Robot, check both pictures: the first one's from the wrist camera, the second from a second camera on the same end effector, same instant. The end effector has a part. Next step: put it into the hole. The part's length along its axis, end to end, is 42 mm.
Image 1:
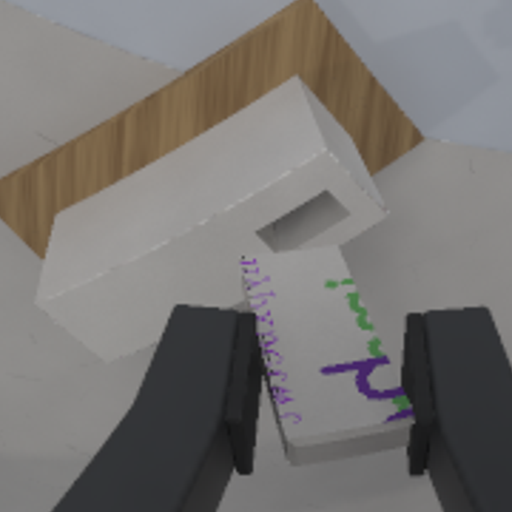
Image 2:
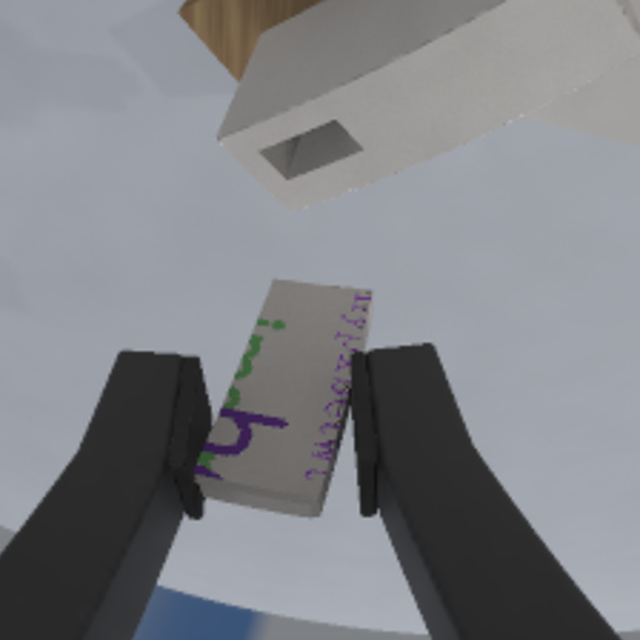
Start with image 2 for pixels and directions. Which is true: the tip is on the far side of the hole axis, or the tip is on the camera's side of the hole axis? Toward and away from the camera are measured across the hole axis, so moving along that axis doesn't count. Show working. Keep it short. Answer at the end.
Image 2: tip at (324, 294), hole at (310, 151)
Image 1: tip at (288, 262), hole at (303, 224)
Let g be the gap along the axis, d the offset away from image 2's camera, and s the offset to the right in image 2
s ≈ 8.4 mm
In image 2 it looks 24.6 mm out along the axis: 0.7 g + 0.71 d - 0.03 s = 24.6
In image 1 it looks 6.2 mm out along the axis: 0.6 g - 0.74 d - 0.3 s = 6.2
Solving: g = 26.0 mm, d = 9.3 mm
Answer: Far side

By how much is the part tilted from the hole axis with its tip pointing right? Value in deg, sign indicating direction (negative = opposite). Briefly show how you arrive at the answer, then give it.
Tip at (324, 294)
30 mm back along its center line: (278, 436)
If it were straight, that would be at (288, 443)
The difference has a component of 11.6 px left
At about 7.28 px/mm, that's 11.6 / 7.28 = 1.6 mm
Its rear end leans asin(1.6 / 30) = 3° that way, so its tip points right
Answer: 3

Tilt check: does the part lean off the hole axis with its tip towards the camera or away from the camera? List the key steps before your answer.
If it were straight, the part would be seen about 55° from end-on
It's seen about 52° from end-on
Its rear end leans 55 - 52 = 3° towards the camera, so its tip points away from the camera
Answer: Away

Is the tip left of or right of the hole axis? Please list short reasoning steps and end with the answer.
Tip at (324, 294), hole at (310, 151)
Gap along the axis ≈ 26.0 mm
Pushed straight in, it lands at (346, 191)
Its miss has a component of 44.6 px right
Scale that way ≈ 5.32 px/mm
Offset = 44.6 / 5.32 = 8.4 mm
Answer: Right

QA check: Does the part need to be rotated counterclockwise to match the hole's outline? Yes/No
Yes
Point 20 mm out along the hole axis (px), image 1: (321, 281)
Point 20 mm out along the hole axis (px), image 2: (288, 228)
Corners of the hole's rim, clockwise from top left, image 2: (258, 151), (335, 119), (364, 149), (286, 180)
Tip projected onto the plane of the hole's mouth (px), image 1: (269, 186)

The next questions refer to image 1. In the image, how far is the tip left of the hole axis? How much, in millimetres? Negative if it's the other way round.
4.6

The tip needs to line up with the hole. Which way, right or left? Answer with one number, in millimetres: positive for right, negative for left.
4.6
